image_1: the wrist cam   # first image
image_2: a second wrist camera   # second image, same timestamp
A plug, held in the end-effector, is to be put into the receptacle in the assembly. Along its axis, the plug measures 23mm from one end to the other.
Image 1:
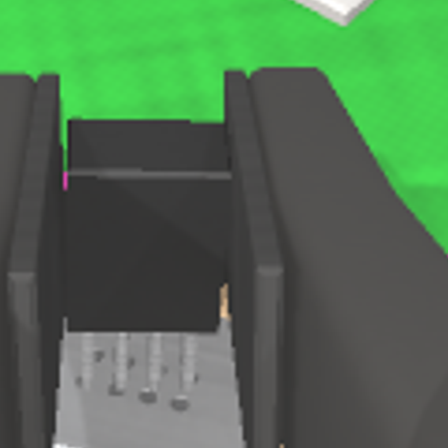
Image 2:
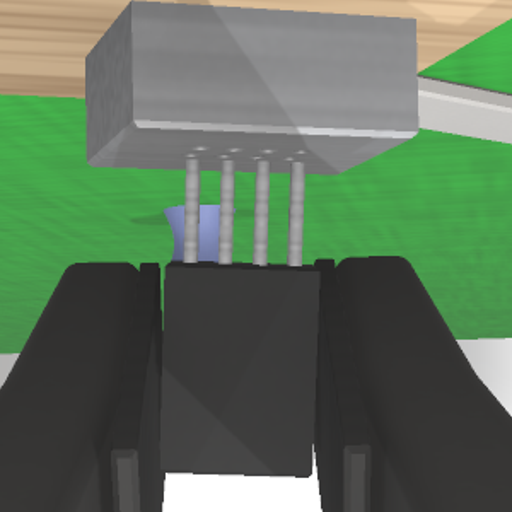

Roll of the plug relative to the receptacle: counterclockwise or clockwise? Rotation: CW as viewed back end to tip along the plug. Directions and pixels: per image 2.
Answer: Counterclockwise
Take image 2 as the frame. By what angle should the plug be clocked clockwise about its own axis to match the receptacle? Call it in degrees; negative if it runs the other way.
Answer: +17
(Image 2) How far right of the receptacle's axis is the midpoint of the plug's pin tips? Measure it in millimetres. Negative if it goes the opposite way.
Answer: 0.0
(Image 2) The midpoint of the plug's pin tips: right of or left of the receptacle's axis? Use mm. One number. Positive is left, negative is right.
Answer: 0.0
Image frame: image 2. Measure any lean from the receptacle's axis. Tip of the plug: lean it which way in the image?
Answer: Left
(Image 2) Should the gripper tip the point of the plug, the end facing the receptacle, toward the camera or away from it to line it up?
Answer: Away from it
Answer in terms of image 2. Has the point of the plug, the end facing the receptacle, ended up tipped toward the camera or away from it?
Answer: Toward the camera
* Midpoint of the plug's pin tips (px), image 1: [137, 374]
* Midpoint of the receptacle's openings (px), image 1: [137, 378]
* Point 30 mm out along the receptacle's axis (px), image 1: [129, 112]
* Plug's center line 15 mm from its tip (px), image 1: [144, 229]
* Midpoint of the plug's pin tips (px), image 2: [245, 161]
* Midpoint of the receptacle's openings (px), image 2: [246, 153]
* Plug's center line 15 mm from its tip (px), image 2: [239, 365]
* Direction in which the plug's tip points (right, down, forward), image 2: [0.03, -0.99, -0.12]
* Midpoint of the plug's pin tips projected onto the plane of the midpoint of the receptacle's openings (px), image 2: [245, 153]
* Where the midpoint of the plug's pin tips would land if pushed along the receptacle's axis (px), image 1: [137, 378]
